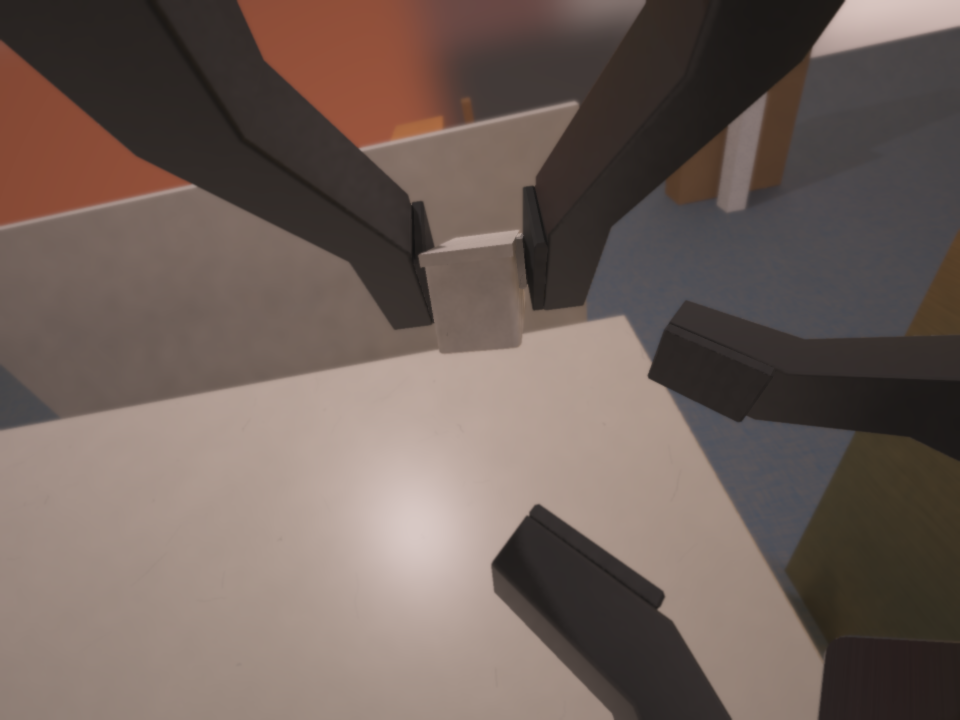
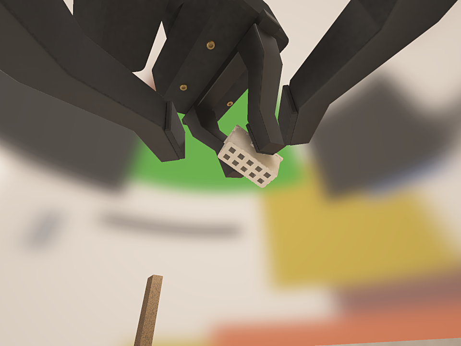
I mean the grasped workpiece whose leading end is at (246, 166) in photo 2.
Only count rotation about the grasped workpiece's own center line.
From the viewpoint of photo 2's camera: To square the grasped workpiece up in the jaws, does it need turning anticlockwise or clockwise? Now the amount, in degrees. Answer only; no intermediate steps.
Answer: clockwise, 7 degrees
